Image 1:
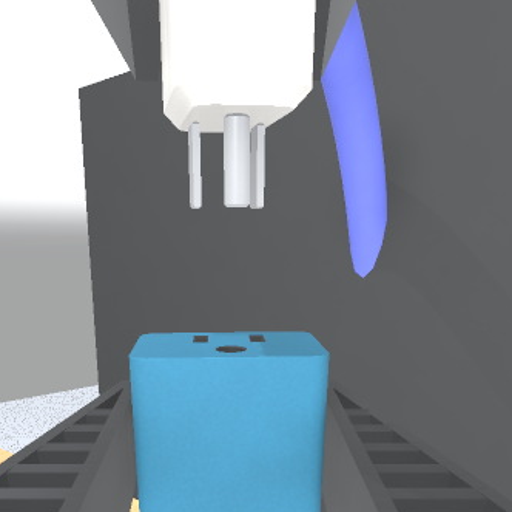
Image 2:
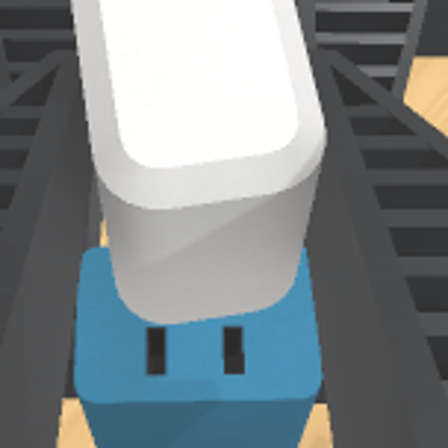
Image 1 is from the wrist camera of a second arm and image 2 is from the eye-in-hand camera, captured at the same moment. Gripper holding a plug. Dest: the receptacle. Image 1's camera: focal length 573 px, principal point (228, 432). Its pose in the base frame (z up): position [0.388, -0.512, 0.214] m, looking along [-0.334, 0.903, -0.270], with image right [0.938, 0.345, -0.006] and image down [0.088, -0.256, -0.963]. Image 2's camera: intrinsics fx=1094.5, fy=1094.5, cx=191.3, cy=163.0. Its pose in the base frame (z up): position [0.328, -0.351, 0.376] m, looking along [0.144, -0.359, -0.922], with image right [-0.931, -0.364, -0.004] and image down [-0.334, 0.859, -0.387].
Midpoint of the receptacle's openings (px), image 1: (229, 343)
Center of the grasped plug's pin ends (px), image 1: (231, 208)
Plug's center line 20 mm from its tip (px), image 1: (230, 91)
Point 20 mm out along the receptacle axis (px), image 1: (229, 246)
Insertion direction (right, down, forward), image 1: [0.01, 0.94, 0.34]
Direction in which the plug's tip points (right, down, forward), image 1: [0.01, 0.94, 0.34]
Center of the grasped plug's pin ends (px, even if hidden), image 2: (191, 240)
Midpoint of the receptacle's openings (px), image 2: (194, 320)
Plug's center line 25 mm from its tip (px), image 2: (191, 161)
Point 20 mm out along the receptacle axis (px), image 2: (194, 276)
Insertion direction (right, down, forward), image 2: [0.00, 0.46, 0.89]
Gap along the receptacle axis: 27 mm
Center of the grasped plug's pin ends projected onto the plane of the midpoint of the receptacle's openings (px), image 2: (192, 304)
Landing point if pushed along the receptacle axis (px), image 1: (231, 345)
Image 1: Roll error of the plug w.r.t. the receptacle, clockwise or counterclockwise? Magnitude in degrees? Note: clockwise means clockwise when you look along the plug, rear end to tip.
8.2° counterclockwise
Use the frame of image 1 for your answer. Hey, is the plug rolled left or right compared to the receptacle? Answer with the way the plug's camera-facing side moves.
Right
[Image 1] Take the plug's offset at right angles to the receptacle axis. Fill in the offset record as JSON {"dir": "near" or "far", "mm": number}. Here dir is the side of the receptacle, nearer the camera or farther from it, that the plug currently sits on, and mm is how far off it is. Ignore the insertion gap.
{"dir": "near", "mm": 3}
